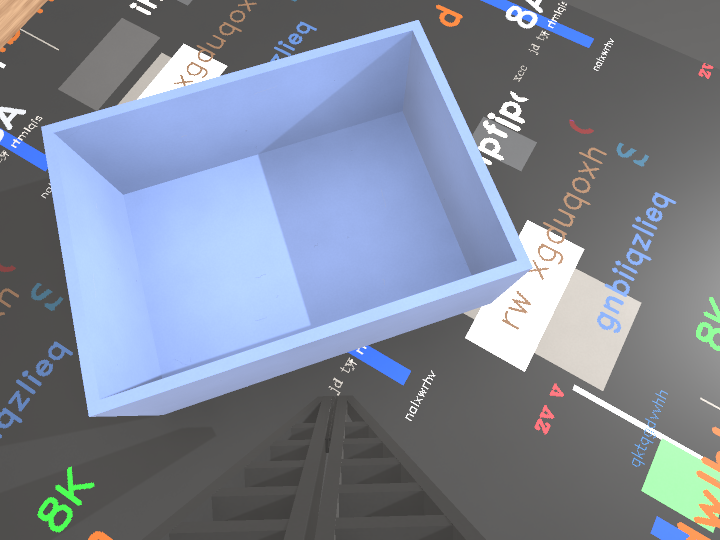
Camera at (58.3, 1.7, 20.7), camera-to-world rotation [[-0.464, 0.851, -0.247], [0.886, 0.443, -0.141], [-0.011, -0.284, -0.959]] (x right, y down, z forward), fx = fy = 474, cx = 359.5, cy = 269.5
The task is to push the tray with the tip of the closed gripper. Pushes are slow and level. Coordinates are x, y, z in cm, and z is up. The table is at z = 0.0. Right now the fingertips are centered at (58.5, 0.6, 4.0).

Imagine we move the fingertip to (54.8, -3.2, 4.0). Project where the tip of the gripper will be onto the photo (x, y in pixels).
(293, 258)

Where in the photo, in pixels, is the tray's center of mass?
(289, 229)

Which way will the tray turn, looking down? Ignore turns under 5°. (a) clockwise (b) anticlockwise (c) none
c

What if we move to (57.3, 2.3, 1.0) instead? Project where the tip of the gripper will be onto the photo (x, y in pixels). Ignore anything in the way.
(390, 395)

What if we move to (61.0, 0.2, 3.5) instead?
(290, 463)
